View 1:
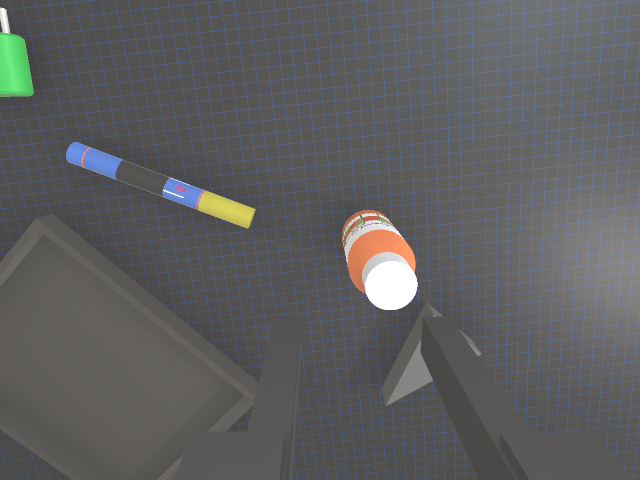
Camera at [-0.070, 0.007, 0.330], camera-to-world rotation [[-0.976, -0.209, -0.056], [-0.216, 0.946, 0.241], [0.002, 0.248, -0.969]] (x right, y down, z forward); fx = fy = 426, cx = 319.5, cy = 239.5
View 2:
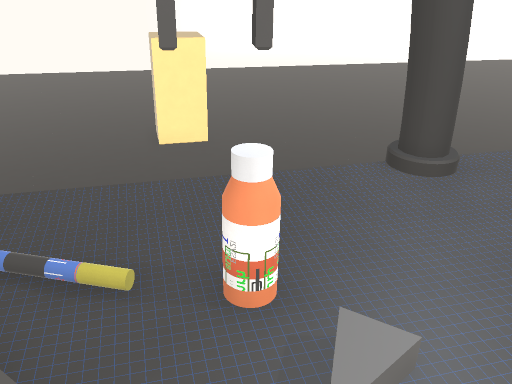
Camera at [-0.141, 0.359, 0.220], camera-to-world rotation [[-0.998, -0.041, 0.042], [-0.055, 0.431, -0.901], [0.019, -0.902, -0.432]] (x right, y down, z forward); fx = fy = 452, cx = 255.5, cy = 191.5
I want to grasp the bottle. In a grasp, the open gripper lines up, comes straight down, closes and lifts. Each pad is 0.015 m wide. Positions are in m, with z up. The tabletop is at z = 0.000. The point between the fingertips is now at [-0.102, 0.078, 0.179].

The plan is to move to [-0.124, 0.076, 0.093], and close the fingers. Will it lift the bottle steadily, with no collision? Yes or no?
Yes

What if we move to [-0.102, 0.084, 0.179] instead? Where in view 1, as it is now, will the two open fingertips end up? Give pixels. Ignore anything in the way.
[298, 345] and [416, 346]

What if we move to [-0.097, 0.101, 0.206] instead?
[269, 426] and [405, 427]

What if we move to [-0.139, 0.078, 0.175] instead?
[392, 345] and [507, 345]
